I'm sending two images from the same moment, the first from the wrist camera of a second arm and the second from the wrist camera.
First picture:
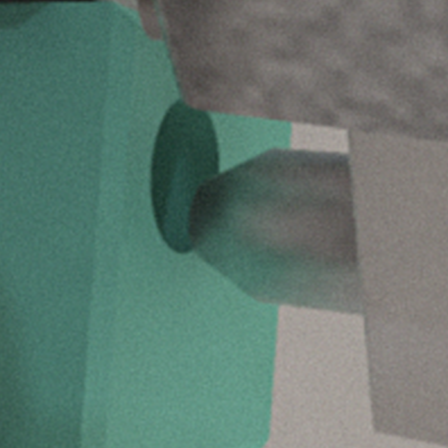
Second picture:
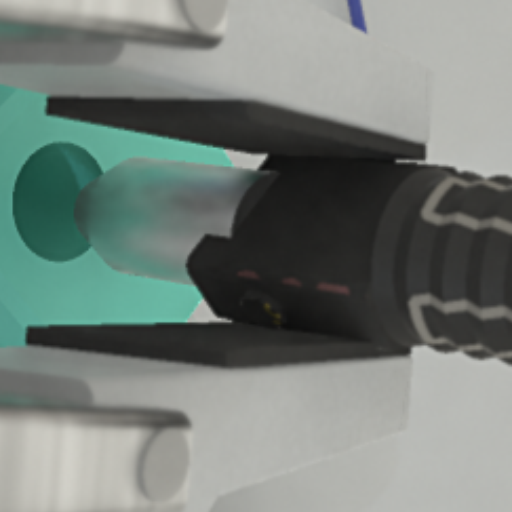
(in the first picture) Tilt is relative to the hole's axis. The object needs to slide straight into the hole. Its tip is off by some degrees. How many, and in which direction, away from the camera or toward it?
3 degrees, away from the camera.
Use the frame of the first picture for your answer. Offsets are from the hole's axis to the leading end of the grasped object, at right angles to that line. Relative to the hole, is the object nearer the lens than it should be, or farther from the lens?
Farther
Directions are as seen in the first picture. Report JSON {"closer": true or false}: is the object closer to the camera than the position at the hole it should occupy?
{"closer": false}
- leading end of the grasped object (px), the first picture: [208, 219]
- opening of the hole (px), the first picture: [186, 175]
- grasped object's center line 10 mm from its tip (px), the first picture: [325, 230]
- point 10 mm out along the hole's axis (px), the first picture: [307, 180]
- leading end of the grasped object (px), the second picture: [98, 210]
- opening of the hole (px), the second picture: [62, 201]
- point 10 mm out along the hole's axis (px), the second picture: [133, 205]
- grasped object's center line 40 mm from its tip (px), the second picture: [417, 256]
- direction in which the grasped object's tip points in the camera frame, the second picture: [-0.86, -0.10, 0.50]
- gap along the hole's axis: 1.1 mm
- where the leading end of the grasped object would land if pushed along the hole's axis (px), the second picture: [91, 209]
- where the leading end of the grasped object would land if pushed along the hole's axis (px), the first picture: [195, 218]
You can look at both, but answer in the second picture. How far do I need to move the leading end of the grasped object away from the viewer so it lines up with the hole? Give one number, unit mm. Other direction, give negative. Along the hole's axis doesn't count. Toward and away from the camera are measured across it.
-3.8
